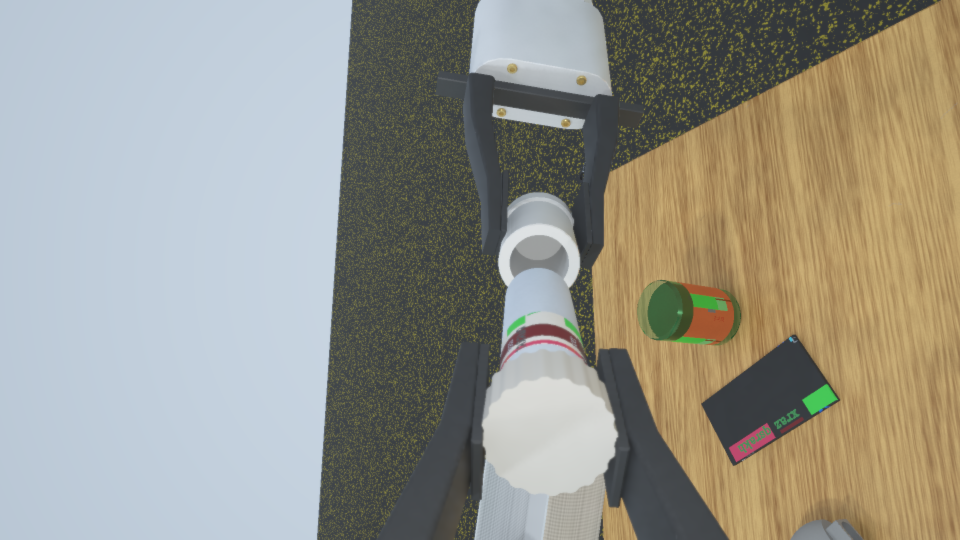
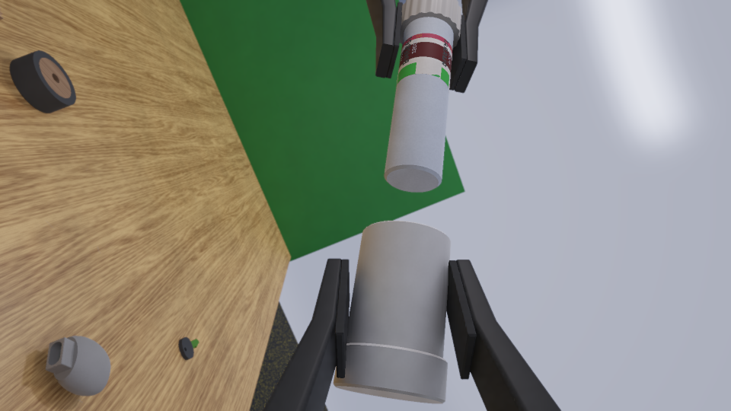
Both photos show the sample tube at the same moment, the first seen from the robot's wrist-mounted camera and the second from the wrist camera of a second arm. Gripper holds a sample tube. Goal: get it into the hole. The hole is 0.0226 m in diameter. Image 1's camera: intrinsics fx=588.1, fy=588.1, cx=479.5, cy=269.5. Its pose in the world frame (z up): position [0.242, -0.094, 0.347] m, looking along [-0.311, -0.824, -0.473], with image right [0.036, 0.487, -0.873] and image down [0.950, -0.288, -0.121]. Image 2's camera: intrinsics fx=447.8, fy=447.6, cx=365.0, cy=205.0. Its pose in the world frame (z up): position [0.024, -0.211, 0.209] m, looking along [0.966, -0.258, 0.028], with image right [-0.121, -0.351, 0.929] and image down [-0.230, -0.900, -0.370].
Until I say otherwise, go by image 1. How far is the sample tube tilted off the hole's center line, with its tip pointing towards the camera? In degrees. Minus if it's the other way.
-2.5

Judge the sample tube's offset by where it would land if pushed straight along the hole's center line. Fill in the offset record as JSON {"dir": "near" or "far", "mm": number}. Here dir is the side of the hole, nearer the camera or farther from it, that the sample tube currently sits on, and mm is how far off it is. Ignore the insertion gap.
{"dir": "far", "mm": 4}

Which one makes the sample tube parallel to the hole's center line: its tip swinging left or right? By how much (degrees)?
right, 0.9°
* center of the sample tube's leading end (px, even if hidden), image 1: (537, 298)
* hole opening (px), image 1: (539, 263)
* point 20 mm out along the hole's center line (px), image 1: (539, 281)
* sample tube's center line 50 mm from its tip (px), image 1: (542, 361)
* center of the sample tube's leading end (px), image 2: (412, 181)
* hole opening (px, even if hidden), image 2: (406, 238)
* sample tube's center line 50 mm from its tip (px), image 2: (423, 76)
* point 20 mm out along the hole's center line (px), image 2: (411, 188)
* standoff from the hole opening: 26 mm
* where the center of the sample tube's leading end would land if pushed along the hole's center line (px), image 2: (405, 242)
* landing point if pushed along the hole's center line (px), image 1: (537, 273)

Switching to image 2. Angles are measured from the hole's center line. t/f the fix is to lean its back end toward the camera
false

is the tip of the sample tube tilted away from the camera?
yes
